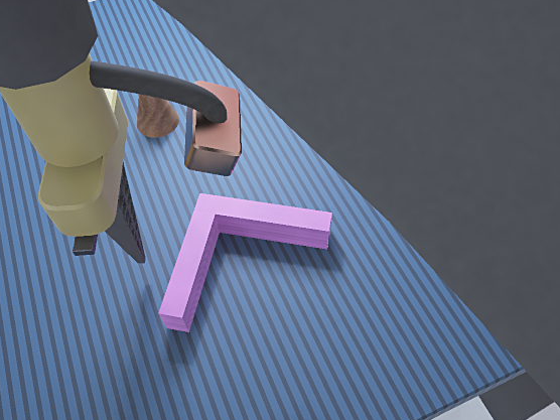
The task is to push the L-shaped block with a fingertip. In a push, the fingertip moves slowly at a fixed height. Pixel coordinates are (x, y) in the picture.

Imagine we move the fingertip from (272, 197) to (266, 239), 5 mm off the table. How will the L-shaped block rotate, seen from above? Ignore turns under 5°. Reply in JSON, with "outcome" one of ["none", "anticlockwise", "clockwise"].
{"outcome": "clockwise"}
